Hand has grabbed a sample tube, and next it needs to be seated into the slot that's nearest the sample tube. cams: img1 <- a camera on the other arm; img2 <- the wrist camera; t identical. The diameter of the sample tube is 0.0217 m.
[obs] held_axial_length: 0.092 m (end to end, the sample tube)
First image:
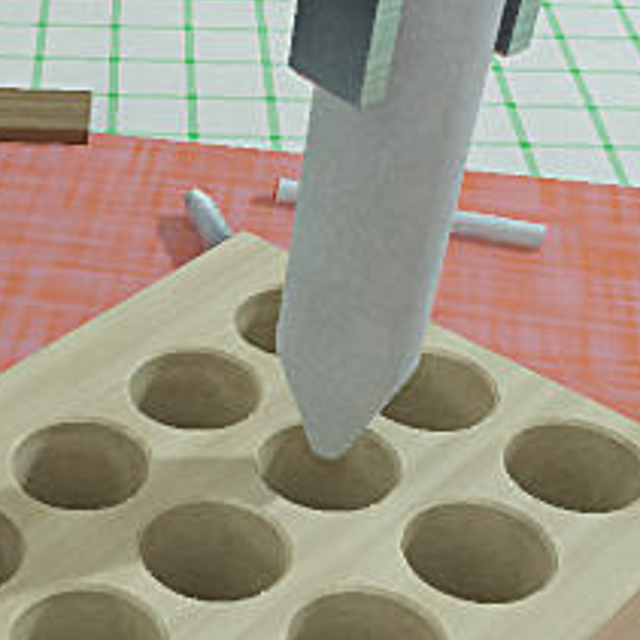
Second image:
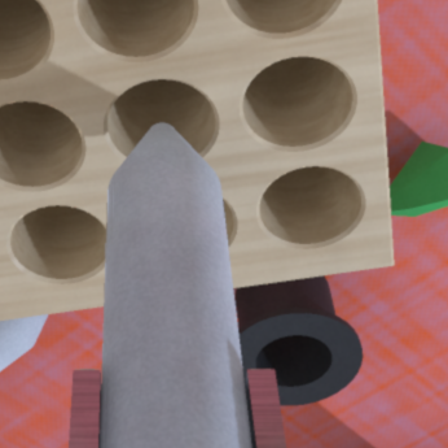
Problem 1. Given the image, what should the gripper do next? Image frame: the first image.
It's lined up and straight, so push it straight in.
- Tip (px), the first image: [328, 447]
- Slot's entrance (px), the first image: [327, 462]
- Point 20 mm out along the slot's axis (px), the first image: [347, 363]
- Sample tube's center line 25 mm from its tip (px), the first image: [352, 318]
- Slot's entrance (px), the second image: [161, 126]
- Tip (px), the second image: [161, 133]
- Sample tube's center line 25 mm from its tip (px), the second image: [165, 214]
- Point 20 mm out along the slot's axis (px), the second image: [164, 188]
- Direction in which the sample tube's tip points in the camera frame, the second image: [-0.01, -0.55, 0.84]
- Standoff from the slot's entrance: 2.9 mm
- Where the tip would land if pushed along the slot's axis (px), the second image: [161, 125]
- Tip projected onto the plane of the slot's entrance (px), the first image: [325, 461]
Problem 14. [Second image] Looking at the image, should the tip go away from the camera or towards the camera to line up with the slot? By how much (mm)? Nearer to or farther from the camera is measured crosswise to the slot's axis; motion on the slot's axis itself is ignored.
0.4 mm away
